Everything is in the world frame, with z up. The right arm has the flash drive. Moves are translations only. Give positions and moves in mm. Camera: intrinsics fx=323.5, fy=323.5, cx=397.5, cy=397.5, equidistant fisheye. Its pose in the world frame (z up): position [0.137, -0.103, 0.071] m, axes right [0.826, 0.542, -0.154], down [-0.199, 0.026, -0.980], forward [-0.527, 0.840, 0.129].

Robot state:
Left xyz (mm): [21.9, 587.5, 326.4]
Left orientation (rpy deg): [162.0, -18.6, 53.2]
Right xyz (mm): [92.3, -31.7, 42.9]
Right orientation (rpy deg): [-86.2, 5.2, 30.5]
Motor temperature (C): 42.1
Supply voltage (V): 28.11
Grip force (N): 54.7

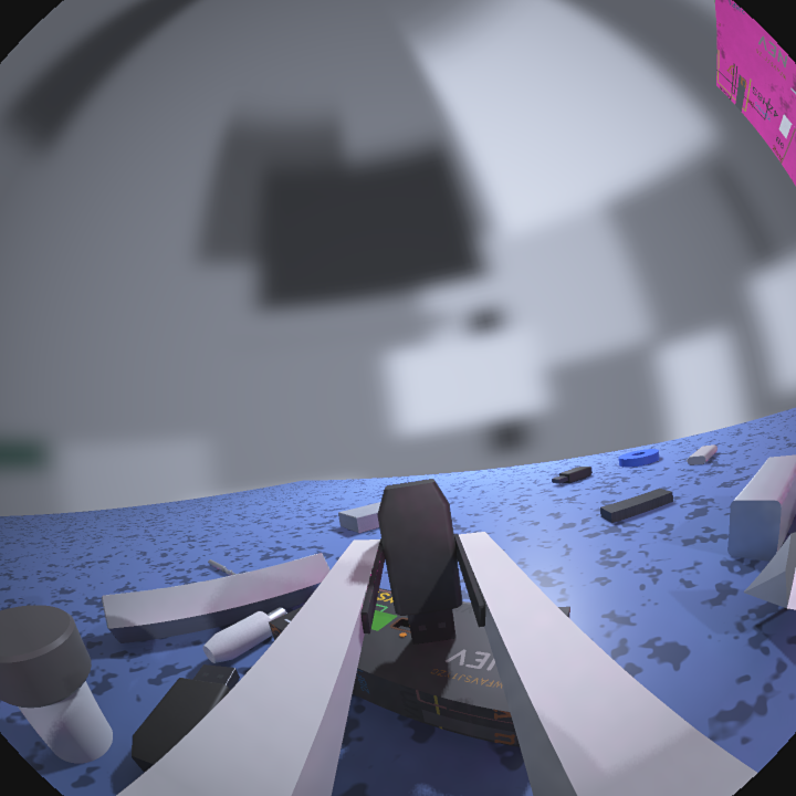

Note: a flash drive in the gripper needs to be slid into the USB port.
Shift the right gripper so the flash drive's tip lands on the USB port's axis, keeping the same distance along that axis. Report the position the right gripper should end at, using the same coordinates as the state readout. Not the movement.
[83.2, -27.8, 42.9]
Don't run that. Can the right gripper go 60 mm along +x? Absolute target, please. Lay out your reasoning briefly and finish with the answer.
Now at [92.3, -31.7, 42.9]
Move by [60.0, 0.0, 0.0]
x: 92.3 + 60.0 = 152.3
y: -31.7 + 0.0 = -31.7
z: 42.9 + 0.0 = 42.9
Final answer: [152.3, -31.7, 42.9]
